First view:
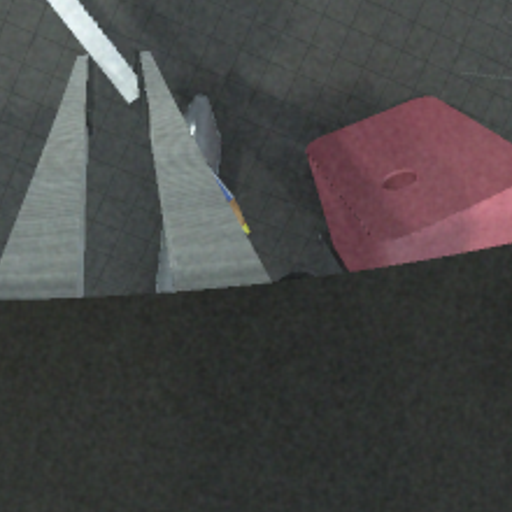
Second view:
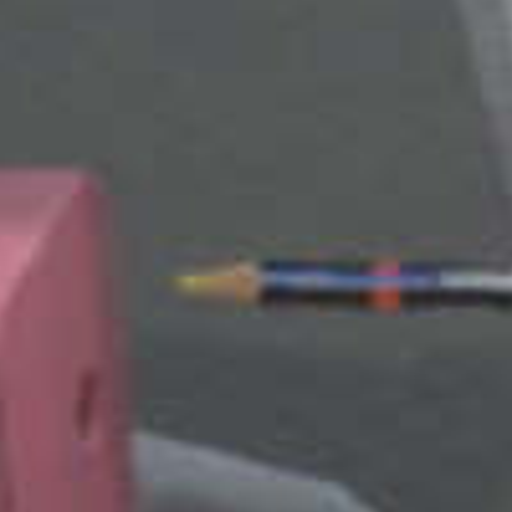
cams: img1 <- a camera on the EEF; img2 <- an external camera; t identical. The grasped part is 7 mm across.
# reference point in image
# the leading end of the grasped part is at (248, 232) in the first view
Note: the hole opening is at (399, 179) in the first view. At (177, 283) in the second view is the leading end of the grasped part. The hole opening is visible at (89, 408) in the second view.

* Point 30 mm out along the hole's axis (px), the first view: (373, 80)
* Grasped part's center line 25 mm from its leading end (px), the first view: (193, 164)
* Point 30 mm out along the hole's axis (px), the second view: (315, 414)
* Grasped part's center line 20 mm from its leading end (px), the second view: (320, 285)
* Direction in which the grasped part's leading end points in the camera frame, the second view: [-0.98, -0.02, -0.19]
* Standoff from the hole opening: 0.3 mm
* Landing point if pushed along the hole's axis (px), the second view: (175, 283)
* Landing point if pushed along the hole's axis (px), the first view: (249, 233)
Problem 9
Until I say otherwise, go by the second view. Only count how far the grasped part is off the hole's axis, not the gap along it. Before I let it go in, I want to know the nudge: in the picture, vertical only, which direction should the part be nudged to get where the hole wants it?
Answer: Down
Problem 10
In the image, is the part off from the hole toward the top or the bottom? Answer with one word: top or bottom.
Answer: top
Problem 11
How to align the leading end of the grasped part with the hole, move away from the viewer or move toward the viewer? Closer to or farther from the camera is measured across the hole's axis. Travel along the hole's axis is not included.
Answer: Toward
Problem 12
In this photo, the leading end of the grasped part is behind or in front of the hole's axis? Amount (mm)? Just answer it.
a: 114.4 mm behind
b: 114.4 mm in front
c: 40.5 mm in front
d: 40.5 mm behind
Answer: d
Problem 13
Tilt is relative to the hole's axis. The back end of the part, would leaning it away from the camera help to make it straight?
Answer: No
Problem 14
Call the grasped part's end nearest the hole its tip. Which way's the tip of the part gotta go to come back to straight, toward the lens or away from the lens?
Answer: Away
